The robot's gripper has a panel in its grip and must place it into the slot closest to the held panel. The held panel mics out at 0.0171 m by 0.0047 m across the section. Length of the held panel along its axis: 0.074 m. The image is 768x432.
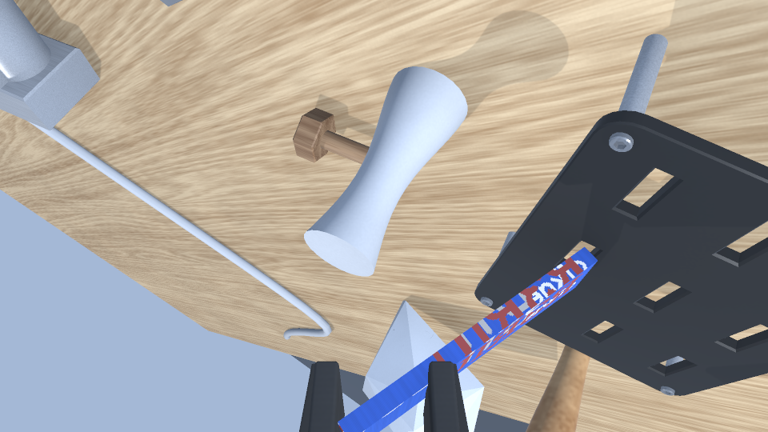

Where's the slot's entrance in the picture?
[577, 258]
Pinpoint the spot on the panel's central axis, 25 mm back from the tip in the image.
[509, 318]
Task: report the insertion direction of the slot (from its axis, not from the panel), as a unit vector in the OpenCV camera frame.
[0.44, -0.79, 0.43]
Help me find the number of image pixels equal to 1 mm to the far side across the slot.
1.8
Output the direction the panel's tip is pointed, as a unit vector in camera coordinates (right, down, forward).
[0.82, -0.48, 0.31]
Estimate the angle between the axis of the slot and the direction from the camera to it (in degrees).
60
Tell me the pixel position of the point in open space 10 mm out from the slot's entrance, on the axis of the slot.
[566, 289]
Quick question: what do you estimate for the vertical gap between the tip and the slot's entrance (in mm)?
4.9
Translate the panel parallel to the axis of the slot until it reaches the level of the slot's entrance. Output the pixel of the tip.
[585, 252]
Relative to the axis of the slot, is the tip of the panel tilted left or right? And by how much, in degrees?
28° right
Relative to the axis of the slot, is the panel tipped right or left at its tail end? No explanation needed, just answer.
Left
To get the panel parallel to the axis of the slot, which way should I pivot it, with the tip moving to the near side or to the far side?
Near side
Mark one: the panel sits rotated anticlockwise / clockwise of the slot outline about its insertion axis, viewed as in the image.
anticlockwise
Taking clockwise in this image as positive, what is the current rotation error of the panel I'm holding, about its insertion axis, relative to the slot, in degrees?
-5°
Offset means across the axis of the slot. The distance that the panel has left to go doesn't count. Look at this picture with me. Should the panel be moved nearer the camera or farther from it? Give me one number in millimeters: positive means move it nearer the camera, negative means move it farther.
-4.5 mm
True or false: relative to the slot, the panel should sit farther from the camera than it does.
True
